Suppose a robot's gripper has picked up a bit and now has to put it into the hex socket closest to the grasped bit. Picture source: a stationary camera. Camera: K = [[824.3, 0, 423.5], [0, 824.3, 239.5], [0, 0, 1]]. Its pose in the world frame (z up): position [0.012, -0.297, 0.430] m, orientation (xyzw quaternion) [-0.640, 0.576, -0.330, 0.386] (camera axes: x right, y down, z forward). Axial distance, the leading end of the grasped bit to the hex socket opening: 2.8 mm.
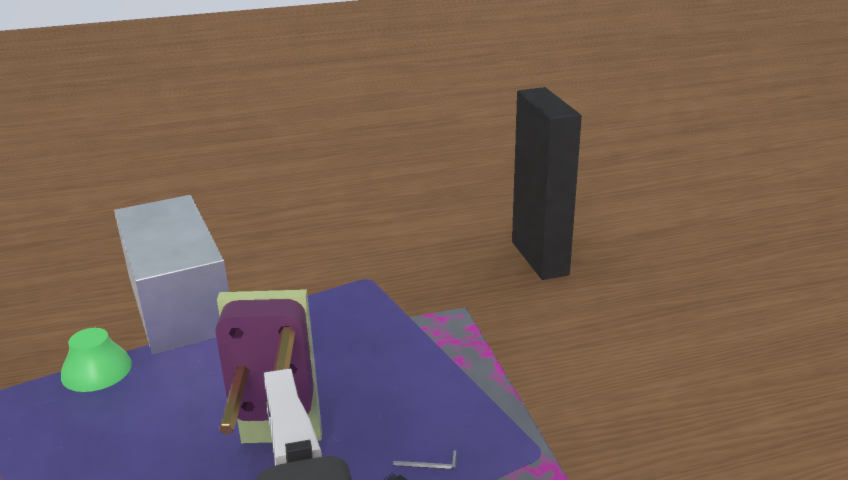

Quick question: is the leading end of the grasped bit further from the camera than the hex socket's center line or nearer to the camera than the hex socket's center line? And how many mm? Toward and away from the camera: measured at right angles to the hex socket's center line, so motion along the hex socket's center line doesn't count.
Nearer, 2.4 mm
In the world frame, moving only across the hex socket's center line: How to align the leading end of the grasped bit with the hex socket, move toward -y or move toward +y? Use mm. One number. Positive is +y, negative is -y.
+2.1
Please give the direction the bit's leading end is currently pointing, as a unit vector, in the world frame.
[0.99, 0.15, 0.05]
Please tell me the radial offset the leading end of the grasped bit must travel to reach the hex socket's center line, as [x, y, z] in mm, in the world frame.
[-0.3, 2.1, -1.9]
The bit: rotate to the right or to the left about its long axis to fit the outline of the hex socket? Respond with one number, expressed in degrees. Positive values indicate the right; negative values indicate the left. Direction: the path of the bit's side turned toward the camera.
-2
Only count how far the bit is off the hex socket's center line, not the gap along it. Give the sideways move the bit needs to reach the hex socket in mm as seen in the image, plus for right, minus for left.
-1.5 mm
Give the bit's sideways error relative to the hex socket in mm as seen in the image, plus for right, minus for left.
+1.5 mm
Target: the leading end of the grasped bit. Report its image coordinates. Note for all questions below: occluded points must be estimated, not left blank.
(287, 331)
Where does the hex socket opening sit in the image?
(285, 331)
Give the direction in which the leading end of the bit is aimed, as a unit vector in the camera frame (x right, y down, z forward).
[-0.03, -0.52, 0.85]
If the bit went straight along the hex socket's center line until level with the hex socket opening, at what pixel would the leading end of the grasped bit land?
(288, 329)
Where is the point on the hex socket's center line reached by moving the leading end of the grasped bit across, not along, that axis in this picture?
(285, 334)
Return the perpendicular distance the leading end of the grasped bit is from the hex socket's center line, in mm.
2.8 mm
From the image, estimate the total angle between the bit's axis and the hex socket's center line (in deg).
3 degrees
